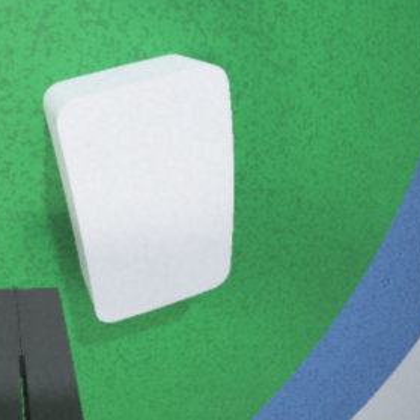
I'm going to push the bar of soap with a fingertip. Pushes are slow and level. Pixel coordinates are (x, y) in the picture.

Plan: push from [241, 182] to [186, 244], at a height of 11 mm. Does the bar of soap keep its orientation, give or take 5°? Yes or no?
No
